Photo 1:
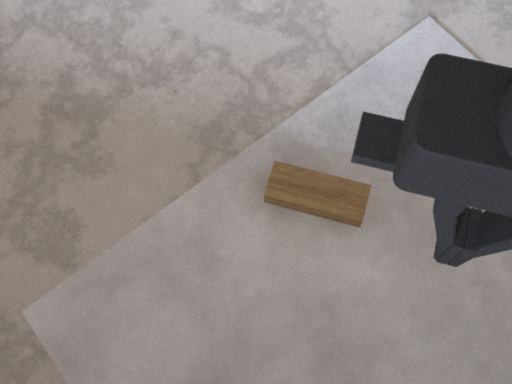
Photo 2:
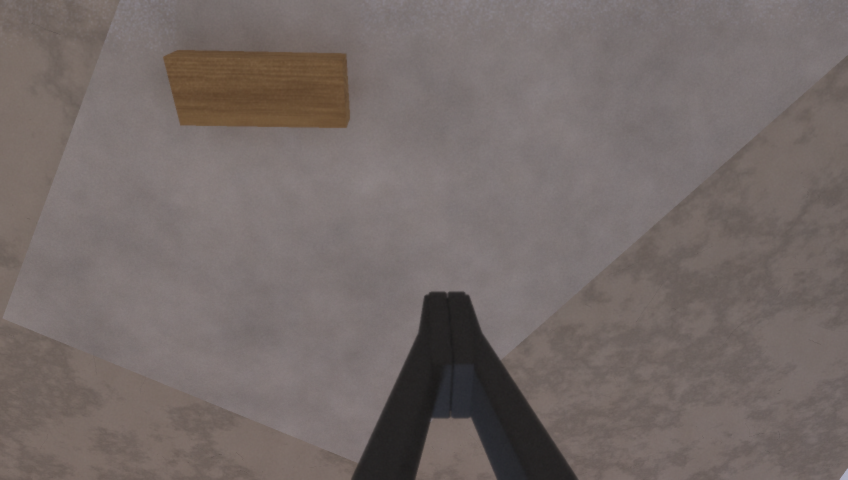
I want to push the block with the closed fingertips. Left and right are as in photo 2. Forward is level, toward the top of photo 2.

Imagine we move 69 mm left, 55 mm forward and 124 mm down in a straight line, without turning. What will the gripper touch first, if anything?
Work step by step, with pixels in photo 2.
Path of the gripper's tip: (445, 318) to (291, 61)
Height above the table: 104 mm to -20 mm
After 110 mm, a finger hits the block at (317, 89).
Answer: The block
